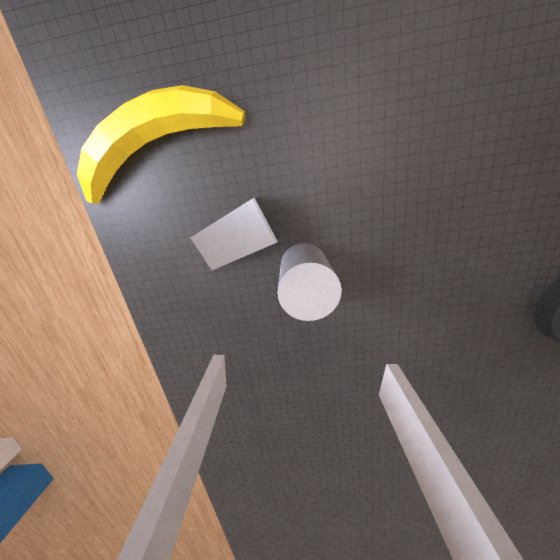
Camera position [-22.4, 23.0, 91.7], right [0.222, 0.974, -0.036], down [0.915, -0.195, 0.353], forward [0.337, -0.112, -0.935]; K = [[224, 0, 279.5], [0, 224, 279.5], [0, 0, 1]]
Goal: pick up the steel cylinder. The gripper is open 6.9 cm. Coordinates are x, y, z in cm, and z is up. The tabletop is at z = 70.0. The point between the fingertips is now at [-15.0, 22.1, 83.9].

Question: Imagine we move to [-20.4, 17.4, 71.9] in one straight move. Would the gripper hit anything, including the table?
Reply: Yes
